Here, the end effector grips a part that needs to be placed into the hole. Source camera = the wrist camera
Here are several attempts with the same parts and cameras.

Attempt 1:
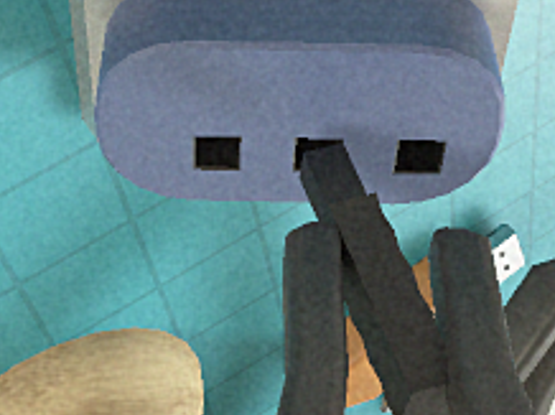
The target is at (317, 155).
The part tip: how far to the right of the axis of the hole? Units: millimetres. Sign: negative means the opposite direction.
0.3
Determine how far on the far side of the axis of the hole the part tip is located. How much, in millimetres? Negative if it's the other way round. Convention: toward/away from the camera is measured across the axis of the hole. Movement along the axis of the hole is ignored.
-3.9
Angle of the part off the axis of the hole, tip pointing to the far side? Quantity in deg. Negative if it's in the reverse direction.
-12
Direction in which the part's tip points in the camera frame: [-0.30, -0.77, 0.57]

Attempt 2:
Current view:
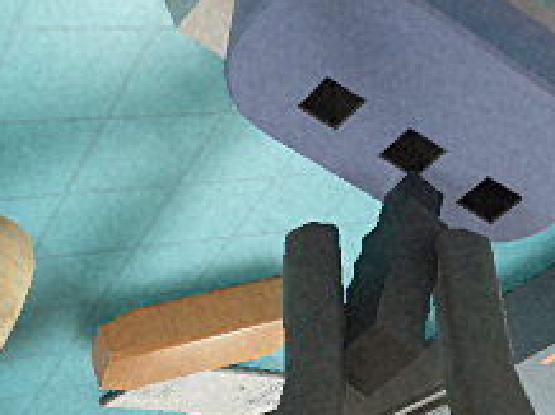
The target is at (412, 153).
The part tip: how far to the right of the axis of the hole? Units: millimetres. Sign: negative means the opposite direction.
0.1
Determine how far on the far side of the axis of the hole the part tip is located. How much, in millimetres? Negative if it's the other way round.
2.6
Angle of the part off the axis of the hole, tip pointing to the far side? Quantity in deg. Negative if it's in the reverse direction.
12
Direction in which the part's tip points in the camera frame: [0.29, -0.46, 0.84]

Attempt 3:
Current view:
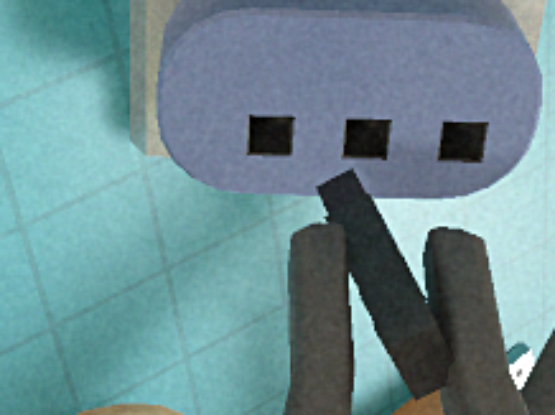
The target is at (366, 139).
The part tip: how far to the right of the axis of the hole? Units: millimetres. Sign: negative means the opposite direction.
-4.1
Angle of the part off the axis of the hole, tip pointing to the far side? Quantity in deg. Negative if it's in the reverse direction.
-3
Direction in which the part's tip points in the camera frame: [-0.16, -0.48, 0.87]

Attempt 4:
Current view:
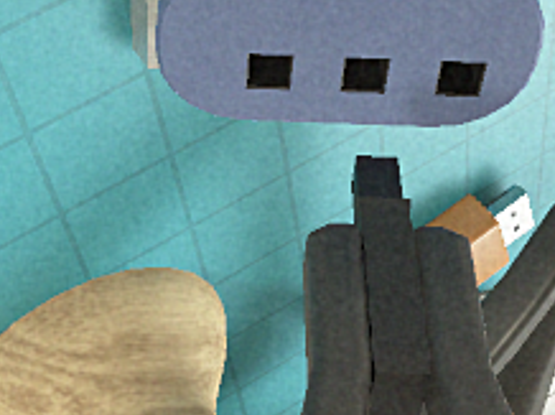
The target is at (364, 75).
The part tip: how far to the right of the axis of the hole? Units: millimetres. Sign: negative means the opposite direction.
0.0
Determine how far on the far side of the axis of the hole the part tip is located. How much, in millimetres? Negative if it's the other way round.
0.0
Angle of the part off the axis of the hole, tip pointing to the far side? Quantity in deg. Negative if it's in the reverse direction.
0
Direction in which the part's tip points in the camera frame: [0.03, -0.68, 0.73]

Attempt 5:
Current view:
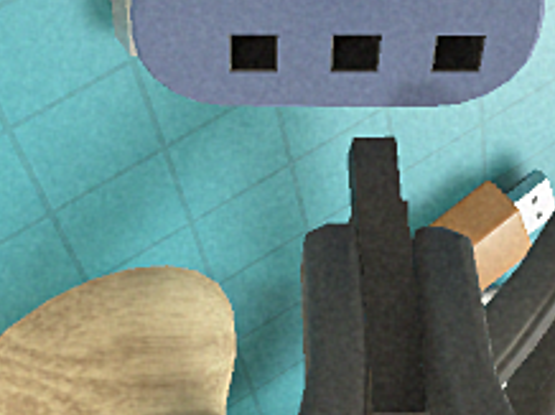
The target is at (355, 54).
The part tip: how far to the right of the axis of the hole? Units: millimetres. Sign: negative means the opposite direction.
0.8
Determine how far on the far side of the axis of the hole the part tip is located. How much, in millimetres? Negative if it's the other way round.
3.7
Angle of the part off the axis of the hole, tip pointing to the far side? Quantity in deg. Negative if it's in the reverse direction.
-22
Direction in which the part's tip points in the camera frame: [-0.01, -0.90, 0.43]

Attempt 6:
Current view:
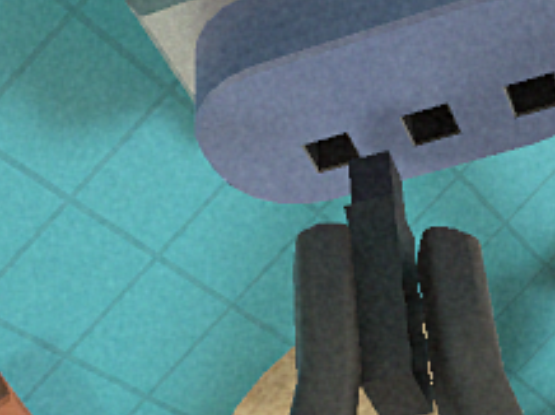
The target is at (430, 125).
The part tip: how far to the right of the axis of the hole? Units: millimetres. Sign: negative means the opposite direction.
-7.1
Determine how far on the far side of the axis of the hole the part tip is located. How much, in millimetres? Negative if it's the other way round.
1.5
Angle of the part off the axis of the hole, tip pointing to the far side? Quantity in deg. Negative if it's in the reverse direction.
4
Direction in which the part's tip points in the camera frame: [0.04, -0.70, 0.71]

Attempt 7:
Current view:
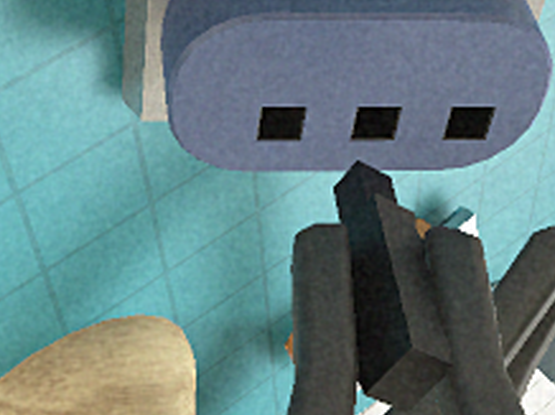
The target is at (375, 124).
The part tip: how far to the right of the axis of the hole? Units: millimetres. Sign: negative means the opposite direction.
-3.5
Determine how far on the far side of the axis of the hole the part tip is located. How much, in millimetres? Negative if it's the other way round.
-3.3
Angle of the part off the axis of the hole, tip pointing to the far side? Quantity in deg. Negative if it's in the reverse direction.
8
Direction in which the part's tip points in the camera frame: [-0.04, -0.58, 0.82]
